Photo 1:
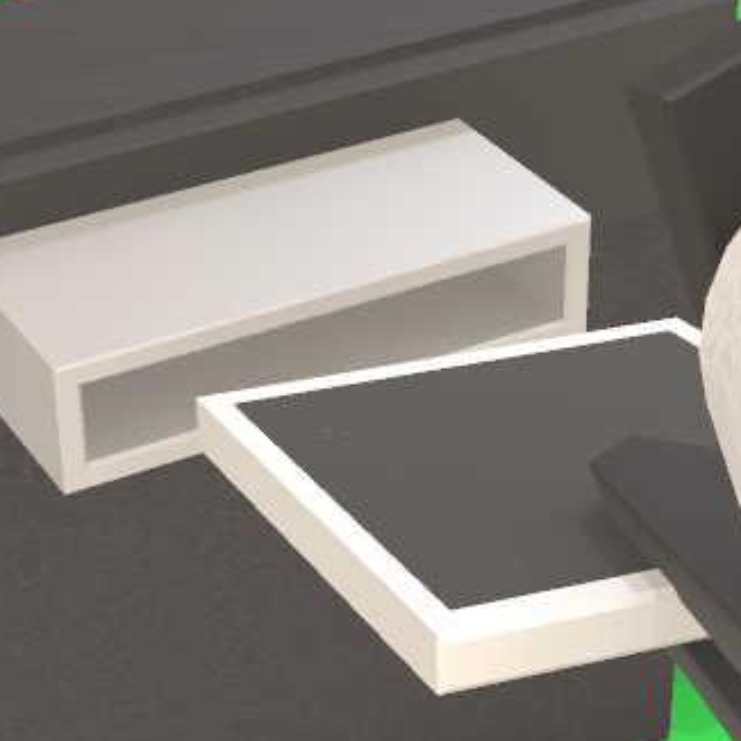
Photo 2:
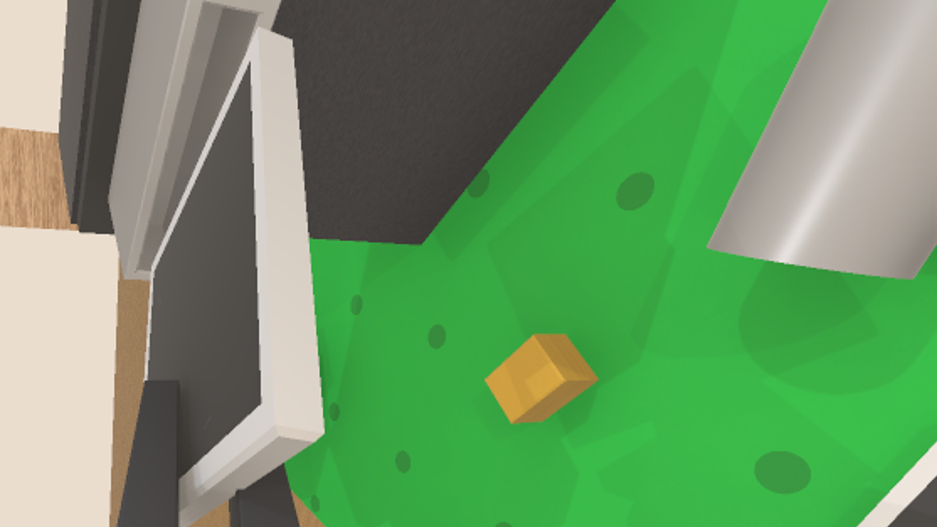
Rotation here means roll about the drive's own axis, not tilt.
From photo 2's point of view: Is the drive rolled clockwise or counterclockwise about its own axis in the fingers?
clockwise
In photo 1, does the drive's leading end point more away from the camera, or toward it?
away
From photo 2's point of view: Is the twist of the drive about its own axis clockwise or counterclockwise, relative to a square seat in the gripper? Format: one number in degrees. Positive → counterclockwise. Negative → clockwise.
-19
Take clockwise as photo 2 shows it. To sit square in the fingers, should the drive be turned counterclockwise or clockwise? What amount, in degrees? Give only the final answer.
counterclockwise, 19°
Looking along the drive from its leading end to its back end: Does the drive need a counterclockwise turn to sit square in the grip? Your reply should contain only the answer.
no
